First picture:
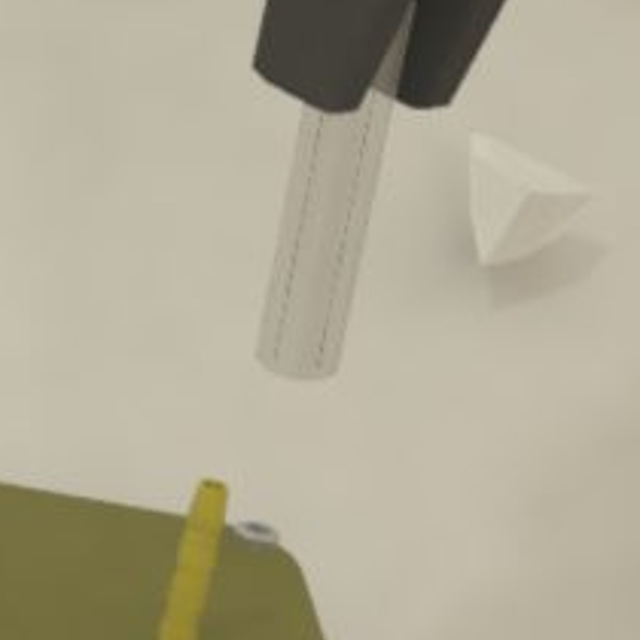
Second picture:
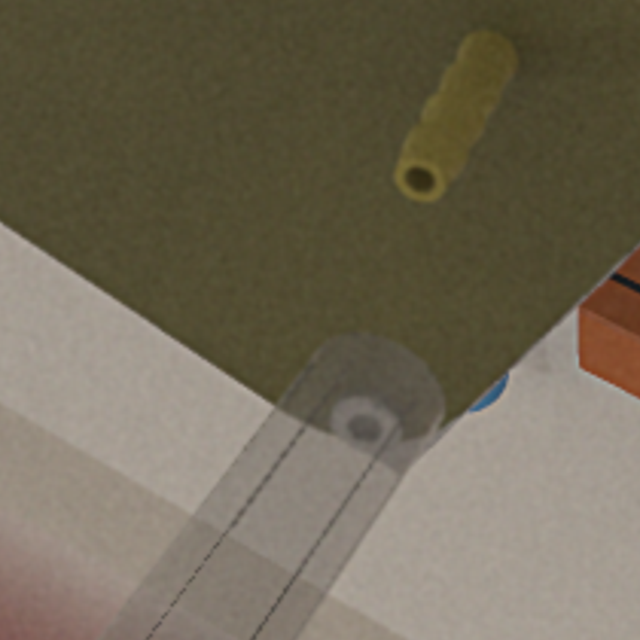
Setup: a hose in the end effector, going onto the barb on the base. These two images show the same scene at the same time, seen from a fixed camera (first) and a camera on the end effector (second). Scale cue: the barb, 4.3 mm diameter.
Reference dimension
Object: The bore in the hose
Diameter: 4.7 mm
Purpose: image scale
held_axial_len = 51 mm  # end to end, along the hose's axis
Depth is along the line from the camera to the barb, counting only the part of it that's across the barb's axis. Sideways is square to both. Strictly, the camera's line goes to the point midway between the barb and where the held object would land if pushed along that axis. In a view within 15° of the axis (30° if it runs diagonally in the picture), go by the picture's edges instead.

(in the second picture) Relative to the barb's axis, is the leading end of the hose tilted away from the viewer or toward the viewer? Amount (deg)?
7 degrees toward

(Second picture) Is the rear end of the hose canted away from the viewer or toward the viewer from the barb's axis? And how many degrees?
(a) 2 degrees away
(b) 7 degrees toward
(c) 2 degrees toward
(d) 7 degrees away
d

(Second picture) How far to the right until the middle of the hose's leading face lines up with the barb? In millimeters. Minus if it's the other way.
-4

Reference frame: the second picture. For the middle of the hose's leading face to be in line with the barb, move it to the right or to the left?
left

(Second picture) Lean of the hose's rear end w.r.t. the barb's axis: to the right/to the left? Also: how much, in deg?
6 degrees left

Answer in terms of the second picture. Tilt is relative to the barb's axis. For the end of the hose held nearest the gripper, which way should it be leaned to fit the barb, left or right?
right

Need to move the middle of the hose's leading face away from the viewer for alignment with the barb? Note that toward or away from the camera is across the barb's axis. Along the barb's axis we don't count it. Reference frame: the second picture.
no
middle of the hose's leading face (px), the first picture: (296, 363)
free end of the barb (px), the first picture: (214, 485)
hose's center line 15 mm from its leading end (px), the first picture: (322, 234)
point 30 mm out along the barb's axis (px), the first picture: (277, 226)
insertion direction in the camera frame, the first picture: [-0.16, 0.92, 0.35]
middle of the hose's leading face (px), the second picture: (381, 384)
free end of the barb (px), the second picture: (419, 180)
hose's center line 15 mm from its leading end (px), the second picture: (274, 535)
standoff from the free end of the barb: 16 mm
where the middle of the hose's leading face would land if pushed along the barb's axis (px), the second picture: (448, 253)
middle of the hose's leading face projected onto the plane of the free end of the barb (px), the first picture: (260, 504)

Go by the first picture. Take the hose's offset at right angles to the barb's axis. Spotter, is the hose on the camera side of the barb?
Yes

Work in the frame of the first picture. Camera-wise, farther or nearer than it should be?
Nearer
